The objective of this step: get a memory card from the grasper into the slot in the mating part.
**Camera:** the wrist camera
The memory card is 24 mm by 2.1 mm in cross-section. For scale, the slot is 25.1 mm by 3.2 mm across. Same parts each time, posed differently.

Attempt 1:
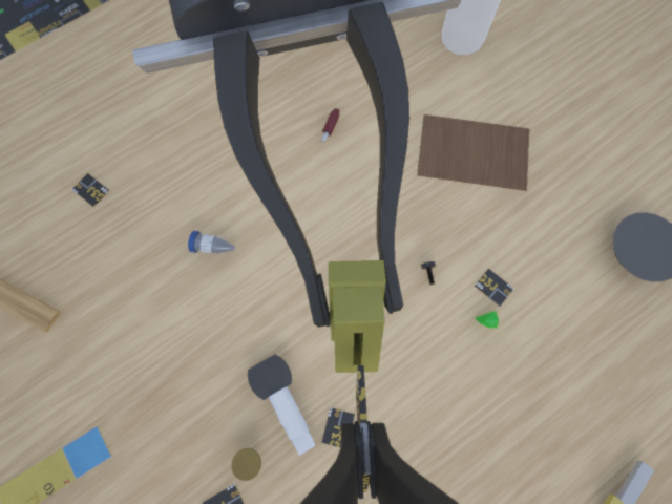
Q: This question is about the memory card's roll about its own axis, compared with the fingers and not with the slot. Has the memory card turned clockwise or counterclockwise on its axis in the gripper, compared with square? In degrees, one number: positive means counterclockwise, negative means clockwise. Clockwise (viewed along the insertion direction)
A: 0
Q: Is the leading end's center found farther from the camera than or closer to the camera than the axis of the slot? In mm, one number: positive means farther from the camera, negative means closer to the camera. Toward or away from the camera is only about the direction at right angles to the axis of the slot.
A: 0.0
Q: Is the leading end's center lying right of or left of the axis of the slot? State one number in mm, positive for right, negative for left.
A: 0.0
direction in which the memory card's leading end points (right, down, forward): [-0.02, -0.78, 0.63]
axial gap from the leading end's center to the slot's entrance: 11.4 mm

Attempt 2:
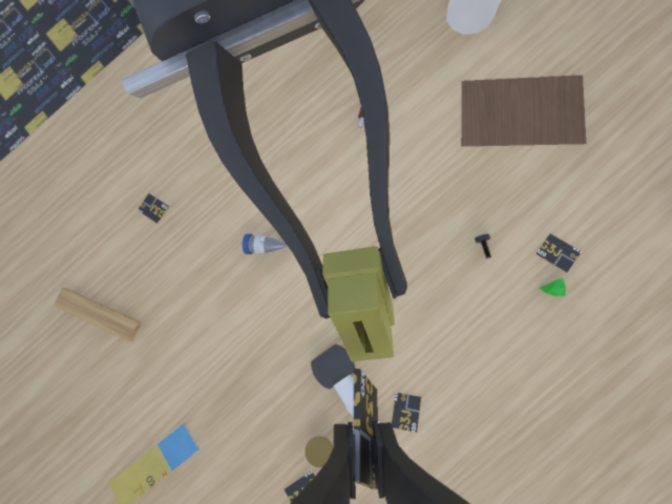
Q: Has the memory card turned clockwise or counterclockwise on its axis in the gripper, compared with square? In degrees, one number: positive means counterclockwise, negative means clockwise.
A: 17
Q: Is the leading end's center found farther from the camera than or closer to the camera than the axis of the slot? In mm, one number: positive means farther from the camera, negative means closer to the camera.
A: 0.3
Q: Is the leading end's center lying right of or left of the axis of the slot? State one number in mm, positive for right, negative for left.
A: 0.0
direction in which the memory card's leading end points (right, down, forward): [0.03, -0.85, 0.53]
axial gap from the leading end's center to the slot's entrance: 15.1 mm

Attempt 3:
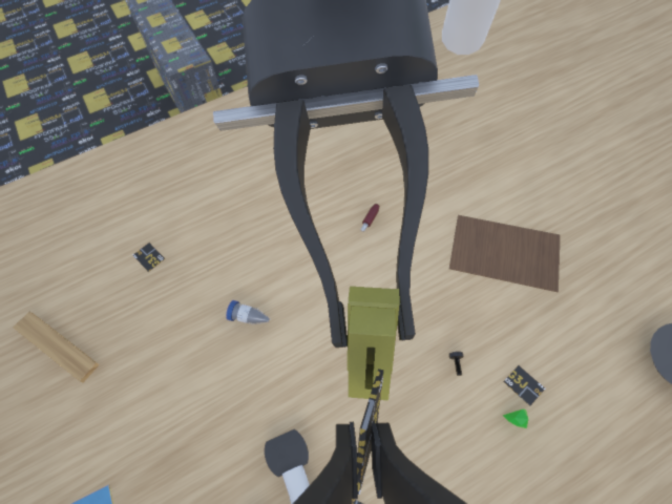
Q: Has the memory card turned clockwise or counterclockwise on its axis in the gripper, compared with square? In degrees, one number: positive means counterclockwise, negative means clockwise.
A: -6
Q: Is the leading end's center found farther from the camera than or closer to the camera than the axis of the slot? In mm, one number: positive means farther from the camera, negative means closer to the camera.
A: -1.5
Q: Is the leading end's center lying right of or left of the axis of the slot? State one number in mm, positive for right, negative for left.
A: 3.4
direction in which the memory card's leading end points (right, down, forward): [0.25, -0.29, 0.92]
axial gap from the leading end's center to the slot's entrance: 13.9 mm

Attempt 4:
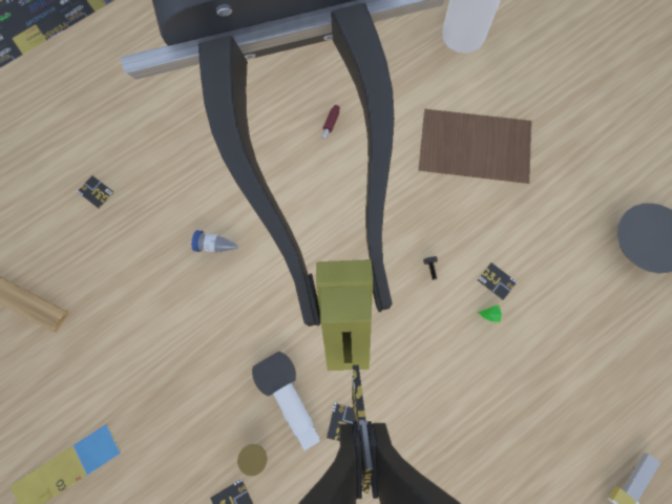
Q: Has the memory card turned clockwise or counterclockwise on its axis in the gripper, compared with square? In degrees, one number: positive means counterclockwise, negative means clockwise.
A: 0
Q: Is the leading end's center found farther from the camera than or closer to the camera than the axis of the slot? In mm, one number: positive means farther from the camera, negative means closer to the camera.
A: -0.6
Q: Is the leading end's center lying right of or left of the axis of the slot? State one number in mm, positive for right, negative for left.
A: 2.2
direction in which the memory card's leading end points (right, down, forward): [-0.09, -0.73, 0.67]
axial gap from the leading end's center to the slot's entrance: 12.8 mm

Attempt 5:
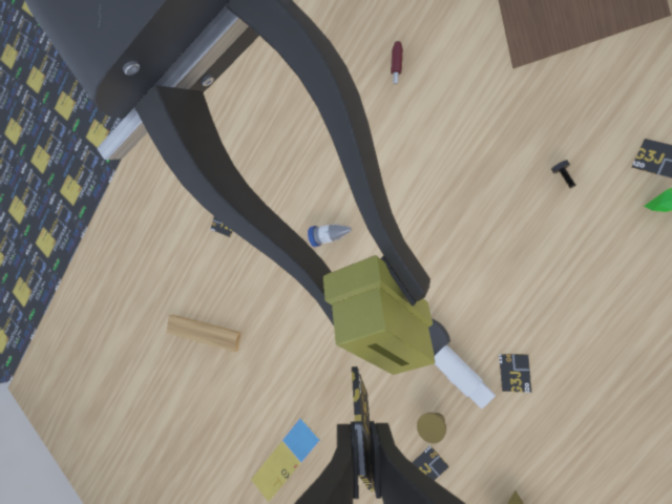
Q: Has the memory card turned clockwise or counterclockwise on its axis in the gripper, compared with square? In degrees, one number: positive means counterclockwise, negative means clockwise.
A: 10
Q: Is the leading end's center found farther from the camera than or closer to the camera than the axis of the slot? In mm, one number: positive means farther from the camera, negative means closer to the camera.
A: 11.7
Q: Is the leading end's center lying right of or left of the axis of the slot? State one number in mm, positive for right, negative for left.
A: -10.8
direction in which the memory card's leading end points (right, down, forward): [-0.04, -0.79, 0.62]
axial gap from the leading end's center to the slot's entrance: 3.2 mm

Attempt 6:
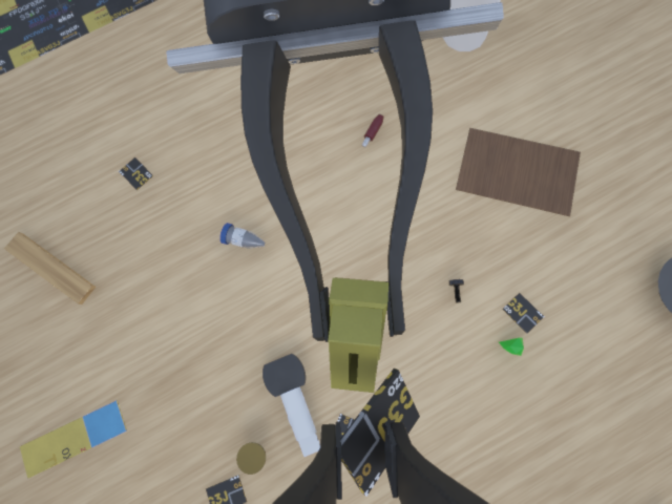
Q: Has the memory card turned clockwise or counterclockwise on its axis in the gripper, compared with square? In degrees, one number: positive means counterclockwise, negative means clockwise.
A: 27
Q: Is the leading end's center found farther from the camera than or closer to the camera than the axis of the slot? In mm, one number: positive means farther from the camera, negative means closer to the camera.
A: -1.1
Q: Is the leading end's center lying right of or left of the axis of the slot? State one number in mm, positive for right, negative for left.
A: 19.0
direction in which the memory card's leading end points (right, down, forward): [0.62, -0.60, 0.51]
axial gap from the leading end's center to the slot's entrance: 6.9 mm

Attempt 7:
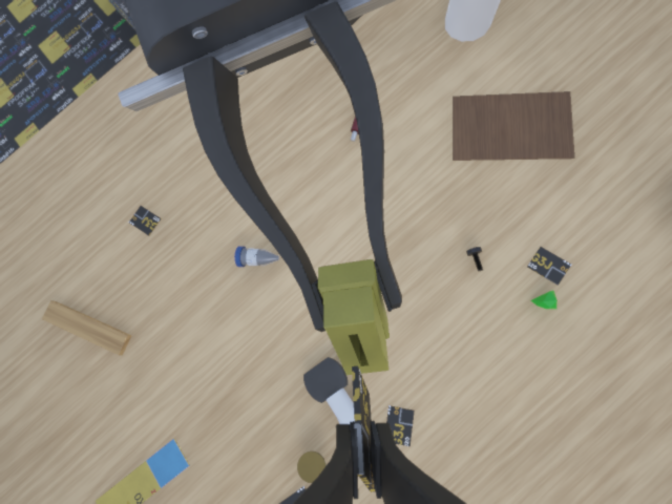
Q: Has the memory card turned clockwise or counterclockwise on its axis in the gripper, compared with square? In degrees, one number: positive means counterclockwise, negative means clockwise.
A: 11
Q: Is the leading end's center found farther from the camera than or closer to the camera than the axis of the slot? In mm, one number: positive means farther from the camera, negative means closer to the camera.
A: 0.2
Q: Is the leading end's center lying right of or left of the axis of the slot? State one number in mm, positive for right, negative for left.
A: 0.0
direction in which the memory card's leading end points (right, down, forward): [-0.02, -0.78, 0.63]
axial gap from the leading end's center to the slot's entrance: 10.8 mm
